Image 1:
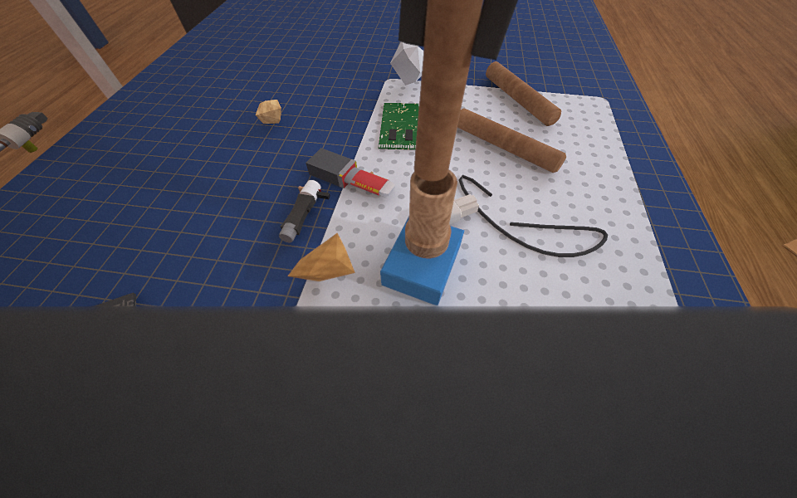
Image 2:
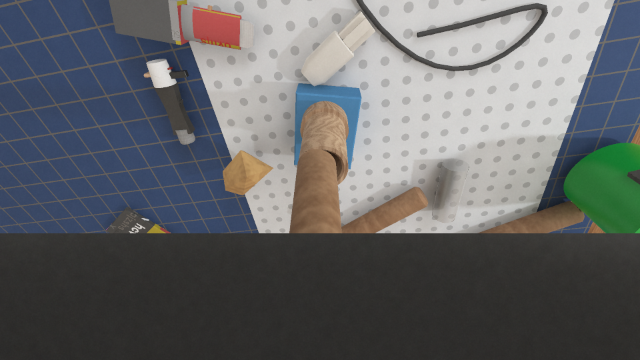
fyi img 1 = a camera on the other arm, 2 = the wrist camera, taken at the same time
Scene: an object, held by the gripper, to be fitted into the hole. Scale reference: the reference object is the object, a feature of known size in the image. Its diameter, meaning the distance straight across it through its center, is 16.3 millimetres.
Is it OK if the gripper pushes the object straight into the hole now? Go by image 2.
Not yet. Move the object 2.8 mm to the right and 3.3 mm further from the camera. Then guide it straight in.
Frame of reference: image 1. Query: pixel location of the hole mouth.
(433, 180)
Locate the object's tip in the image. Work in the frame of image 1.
(430, 172)
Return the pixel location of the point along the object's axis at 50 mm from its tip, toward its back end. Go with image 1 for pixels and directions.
(446, 62)
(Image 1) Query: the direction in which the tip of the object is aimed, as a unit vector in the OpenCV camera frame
[-0.02, 0.56, 0.83]
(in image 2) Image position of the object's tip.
(316, 163)
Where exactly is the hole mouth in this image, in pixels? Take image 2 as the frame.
(322, 168)
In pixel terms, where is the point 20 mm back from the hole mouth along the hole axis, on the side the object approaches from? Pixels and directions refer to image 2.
(321, 196)
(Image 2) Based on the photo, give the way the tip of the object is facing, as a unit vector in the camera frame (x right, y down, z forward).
[0.00, -0.57, 0.82]
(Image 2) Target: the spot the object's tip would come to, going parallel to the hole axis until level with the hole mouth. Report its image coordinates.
(316, 161)
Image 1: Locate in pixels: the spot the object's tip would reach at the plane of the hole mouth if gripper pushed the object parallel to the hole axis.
(430, 174)
